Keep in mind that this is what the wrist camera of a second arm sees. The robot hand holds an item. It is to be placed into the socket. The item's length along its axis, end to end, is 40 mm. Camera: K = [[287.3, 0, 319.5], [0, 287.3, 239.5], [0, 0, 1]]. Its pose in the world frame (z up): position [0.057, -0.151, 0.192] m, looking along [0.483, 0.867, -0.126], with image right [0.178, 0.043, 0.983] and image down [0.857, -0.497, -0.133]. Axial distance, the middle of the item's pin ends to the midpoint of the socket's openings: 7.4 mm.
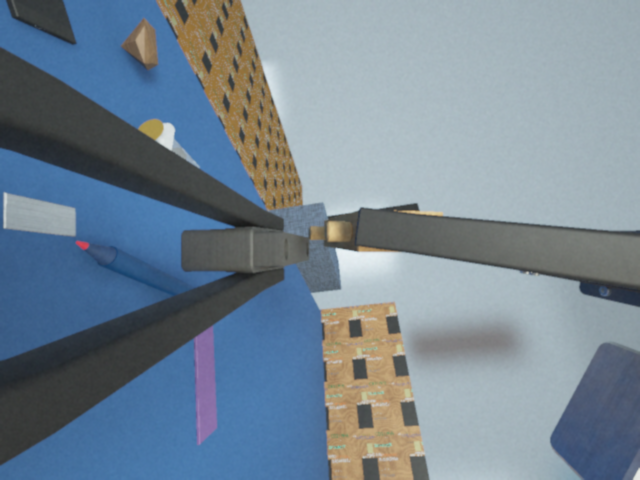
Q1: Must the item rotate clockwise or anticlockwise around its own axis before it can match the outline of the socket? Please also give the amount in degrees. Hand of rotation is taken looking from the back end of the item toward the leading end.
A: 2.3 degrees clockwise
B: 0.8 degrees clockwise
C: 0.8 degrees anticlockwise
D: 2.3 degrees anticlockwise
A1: A

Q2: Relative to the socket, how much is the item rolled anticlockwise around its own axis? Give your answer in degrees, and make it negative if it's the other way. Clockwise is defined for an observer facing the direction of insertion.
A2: 2.3

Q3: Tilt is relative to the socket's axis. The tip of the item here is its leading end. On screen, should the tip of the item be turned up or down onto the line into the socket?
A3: down

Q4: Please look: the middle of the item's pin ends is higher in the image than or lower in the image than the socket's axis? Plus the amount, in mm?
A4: higher, 7.0 mm

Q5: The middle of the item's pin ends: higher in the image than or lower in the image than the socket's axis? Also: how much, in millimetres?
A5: higher, 7.0 mm

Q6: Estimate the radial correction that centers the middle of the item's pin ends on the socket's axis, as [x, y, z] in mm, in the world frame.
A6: [5.8, -3.8, -0.8]

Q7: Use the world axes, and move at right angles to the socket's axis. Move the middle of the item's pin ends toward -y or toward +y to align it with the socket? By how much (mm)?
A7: -y, 3.8 mm

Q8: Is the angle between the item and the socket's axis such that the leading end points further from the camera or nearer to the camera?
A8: nearer

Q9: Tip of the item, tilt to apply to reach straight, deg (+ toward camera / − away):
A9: -16.9°

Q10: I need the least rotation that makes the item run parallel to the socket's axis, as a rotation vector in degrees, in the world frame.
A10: [14, -10, -2]

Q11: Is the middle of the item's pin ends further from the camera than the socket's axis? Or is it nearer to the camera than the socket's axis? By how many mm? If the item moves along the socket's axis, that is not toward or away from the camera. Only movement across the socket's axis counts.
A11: further, 0.4 mm

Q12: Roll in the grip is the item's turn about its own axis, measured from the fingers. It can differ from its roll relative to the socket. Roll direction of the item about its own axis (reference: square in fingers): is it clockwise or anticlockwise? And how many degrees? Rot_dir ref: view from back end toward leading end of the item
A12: clockwise, 0.2 degrees
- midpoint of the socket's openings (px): (299, 248)
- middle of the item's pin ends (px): (316, 232)
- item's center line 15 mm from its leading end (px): (349, 232)
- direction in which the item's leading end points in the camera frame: [-0.99, -0.01, -0.17]
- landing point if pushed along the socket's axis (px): (299, 232)
